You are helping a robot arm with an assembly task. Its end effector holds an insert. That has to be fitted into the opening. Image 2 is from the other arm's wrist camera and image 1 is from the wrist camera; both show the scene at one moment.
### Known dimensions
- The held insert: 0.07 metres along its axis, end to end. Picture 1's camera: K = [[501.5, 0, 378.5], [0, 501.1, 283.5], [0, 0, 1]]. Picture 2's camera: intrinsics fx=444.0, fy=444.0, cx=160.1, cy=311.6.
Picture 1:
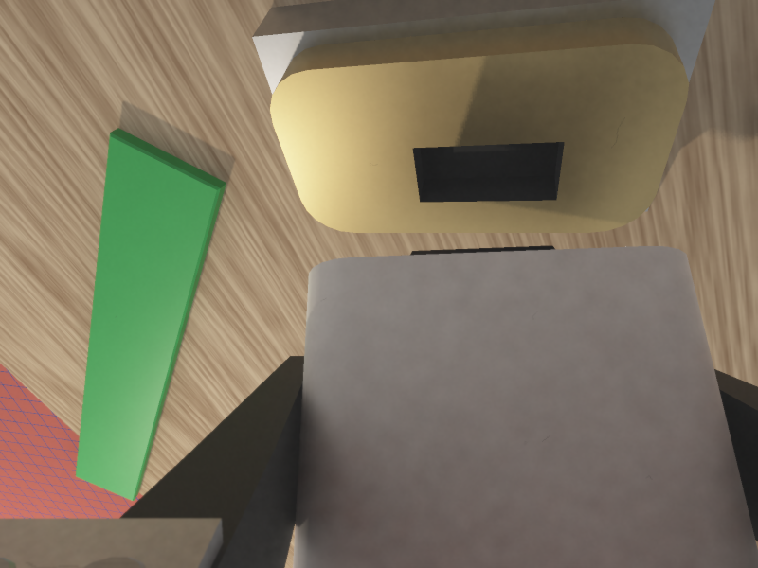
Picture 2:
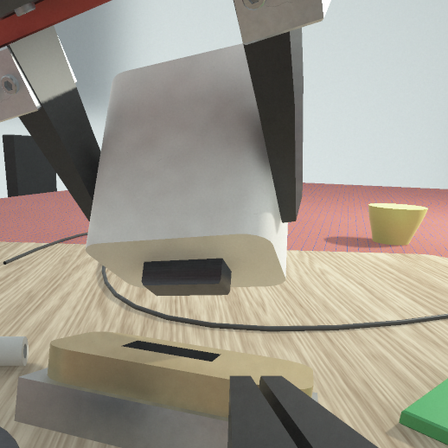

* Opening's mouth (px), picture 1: (486, 174)
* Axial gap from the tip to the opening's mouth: 19 mm
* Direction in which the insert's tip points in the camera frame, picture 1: [0.00, -0.93, 0.36]
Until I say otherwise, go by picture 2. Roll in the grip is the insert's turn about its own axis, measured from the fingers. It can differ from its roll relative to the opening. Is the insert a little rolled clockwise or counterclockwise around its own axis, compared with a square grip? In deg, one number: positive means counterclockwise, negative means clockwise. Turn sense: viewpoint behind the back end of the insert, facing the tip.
5.3
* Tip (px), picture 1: (478, 260)
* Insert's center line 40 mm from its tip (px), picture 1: (496, 489)
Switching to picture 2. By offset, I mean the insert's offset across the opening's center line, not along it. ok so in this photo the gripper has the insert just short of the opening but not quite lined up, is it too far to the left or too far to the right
too far to the right
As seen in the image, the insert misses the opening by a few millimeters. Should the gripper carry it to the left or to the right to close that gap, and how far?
To the left, 2 mm
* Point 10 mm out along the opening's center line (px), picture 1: (484, 207)
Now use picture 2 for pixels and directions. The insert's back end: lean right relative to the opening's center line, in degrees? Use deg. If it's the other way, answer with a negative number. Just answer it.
-0.8
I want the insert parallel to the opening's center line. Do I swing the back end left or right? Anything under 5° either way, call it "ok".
ok
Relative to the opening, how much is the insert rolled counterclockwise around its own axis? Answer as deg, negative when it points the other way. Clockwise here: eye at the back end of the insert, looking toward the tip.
-5.8
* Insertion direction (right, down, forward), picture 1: [0.17, -0.77, 0.61]
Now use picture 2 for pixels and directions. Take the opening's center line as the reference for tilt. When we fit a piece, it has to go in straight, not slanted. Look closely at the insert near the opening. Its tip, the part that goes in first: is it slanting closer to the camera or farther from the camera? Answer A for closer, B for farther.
A
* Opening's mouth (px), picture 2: (171, 350)
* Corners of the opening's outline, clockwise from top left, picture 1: (412, 147), (564, 141), (556, 200), (419, 202)
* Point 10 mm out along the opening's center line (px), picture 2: (175, 318)
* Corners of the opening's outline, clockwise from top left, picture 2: (120, 346), (137, 340), (221, 354), (211, 361)
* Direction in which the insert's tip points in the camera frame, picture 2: [-0.11, 0.96, -0.25]
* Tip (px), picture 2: (185, 290)
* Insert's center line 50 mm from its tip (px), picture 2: (198, 152)
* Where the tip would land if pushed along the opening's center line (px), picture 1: (482, 194)
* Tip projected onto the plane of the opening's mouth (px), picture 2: (178, 348)
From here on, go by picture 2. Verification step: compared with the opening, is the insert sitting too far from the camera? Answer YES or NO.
YES
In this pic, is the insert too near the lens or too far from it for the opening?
Too far
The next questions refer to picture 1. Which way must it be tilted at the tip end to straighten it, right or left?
right
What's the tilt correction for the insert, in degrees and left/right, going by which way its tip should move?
6.9° right
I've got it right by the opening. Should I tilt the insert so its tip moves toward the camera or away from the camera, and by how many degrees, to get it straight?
Tip away from the camera, 18.7°
